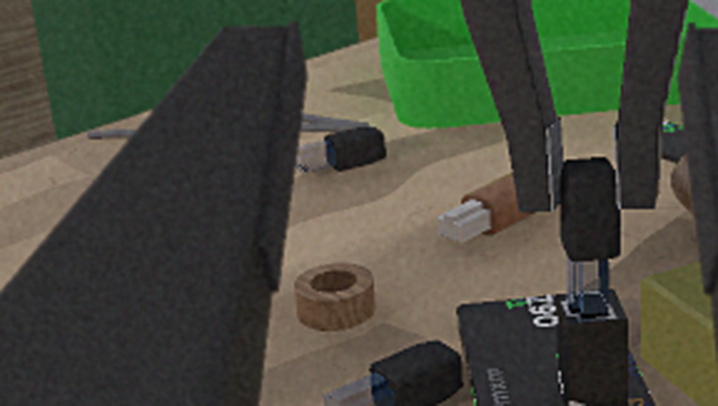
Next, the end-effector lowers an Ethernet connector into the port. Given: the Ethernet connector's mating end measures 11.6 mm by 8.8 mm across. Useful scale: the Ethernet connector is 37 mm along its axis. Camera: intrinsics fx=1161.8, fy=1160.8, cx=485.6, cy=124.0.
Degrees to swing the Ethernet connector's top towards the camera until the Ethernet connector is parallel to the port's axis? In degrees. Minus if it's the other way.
0

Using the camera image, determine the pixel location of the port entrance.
[591, 306]

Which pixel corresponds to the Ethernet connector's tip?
[591, 302]

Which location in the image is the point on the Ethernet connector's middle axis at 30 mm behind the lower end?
[589, 192]

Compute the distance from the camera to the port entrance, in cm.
29.5 cm

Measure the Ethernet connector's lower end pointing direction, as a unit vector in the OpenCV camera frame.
[0.04, 0.94, 0.35]

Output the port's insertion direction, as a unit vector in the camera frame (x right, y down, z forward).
[0.04, 0.94, 0.35]

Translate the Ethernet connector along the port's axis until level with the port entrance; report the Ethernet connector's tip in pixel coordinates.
[591, 305]

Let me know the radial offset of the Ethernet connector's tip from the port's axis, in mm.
0.1 mm
